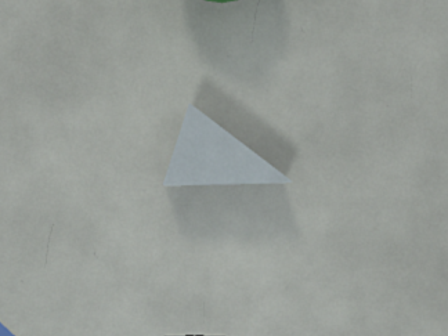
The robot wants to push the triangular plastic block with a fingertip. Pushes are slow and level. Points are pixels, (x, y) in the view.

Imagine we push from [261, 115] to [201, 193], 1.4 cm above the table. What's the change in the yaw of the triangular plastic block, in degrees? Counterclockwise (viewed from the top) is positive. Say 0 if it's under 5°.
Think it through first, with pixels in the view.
In the view, it goes mostly down.
The center of mass is at [213, 158].
The push's line passes right of the center of mass.
Pushing down, right of the center of mass, turns it clockwise.
Answer: -54
